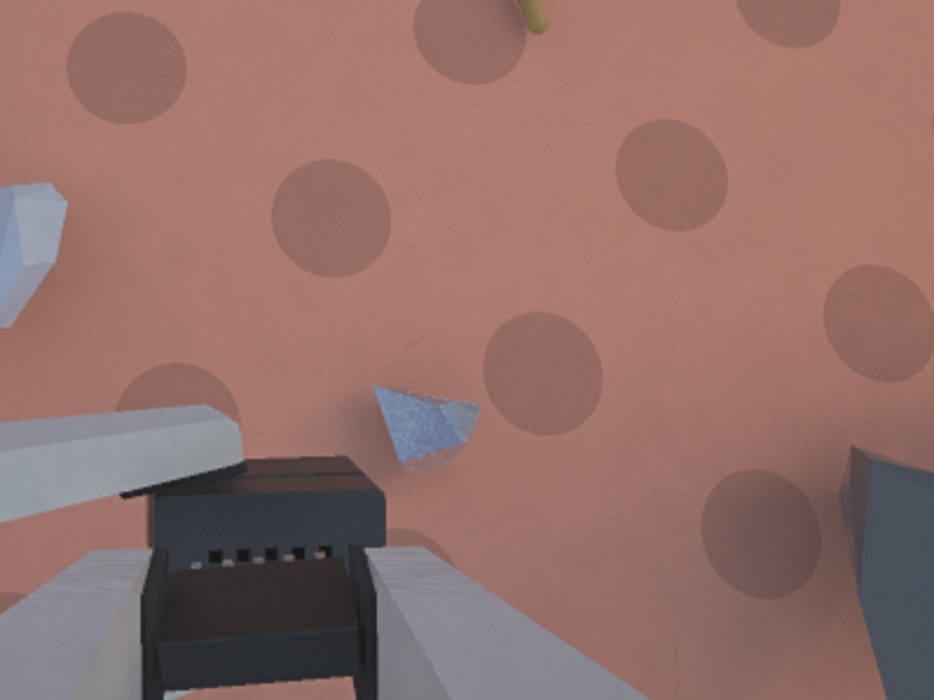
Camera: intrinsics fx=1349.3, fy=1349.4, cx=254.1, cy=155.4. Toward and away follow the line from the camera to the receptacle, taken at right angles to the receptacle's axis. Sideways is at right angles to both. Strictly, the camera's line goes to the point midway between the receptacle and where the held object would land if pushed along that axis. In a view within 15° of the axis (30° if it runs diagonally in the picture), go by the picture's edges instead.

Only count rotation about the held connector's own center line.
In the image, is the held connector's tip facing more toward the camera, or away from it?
Away

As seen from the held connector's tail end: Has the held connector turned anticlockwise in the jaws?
Yes

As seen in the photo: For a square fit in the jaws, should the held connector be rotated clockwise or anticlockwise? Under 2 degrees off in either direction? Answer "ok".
Clockwise

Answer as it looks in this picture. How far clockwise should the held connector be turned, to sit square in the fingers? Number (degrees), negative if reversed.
4
